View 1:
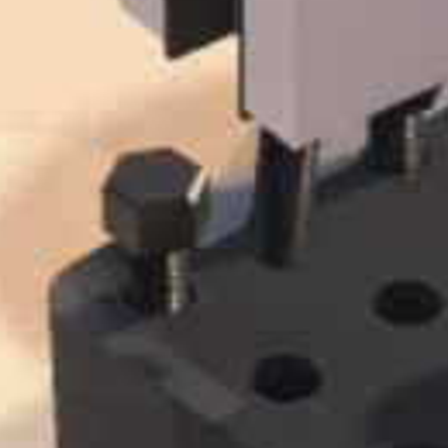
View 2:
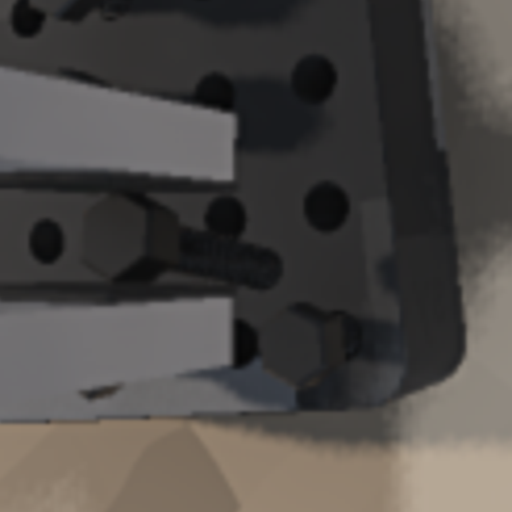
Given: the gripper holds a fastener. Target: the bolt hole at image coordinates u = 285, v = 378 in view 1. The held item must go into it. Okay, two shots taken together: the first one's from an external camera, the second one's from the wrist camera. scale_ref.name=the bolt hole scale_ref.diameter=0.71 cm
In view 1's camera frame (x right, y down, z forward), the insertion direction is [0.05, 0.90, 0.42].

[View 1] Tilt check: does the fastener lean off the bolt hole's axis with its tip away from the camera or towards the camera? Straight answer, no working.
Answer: Away

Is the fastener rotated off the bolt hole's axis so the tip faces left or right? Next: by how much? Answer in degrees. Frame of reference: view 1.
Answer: 5.6° left

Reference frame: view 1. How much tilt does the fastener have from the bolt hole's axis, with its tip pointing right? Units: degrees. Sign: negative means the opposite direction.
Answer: -5.6

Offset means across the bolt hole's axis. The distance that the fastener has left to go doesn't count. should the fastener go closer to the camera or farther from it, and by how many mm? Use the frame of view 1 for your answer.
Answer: closer to the camera, 10.0 mm

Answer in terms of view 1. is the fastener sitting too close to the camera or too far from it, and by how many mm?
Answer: too far from the camera, 10.0 mm
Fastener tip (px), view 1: (277, 248)
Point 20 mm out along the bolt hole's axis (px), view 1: (281, 205)
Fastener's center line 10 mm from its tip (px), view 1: (285, 171)
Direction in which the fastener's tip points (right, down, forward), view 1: [-0.05, 0.84, 0.54]
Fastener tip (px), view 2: (264, 269)
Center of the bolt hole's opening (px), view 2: (326, 206)
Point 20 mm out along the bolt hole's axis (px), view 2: (254, 206)
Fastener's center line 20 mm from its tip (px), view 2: (182, 250)
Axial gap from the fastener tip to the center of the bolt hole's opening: 7.5 mm
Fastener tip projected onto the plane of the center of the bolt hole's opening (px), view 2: (290, 266)
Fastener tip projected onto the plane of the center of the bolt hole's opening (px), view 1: (278, 311)

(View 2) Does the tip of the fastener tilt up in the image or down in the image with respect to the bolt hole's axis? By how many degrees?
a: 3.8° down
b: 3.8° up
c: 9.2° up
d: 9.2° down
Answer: d
